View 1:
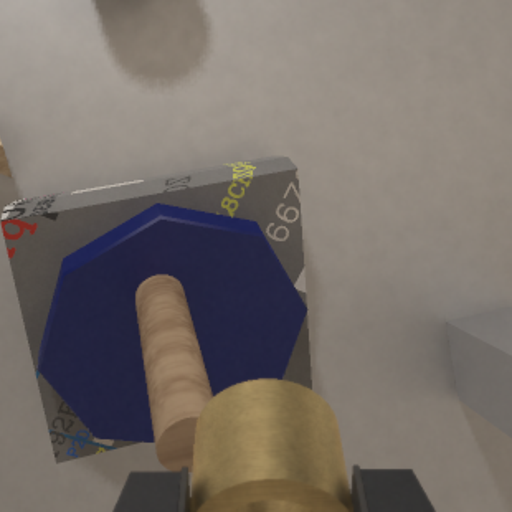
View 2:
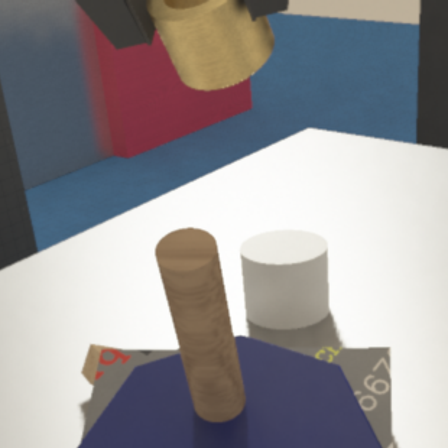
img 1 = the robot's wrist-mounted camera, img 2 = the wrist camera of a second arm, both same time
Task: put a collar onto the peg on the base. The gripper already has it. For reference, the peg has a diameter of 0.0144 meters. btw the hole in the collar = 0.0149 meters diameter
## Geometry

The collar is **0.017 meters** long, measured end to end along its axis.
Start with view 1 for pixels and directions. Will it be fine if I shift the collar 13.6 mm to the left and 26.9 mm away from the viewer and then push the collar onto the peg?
Not yet. Tilt the collar's tail end 14 degrees to the right, pivoting on its leading end. Then make that move, and slide it straight on.
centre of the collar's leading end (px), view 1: [267, 433]
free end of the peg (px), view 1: [190, 445]
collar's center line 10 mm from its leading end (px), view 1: [270, 492]
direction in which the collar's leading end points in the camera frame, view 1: [0.01, -0.37, 0.93]
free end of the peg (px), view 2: [186, 248]
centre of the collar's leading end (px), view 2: [226, 56]
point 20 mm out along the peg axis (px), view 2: [170, 177]
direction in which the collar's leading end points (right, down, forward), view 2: [0.29, 0.52, 0.80]
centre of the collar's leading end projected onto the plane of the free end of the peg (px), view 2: [242, 167]
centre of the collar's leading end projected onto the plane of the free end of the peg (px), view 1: [226, 320]
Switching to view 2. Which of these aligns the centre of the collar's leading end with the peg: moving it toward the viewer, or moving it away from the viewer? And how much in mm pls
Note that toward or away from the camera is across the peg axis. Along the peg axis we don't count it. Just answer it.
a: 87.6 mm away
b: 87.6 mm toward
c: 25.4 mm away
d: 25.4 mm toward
d
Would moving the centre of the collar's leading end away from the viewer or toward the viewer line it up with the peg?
toward
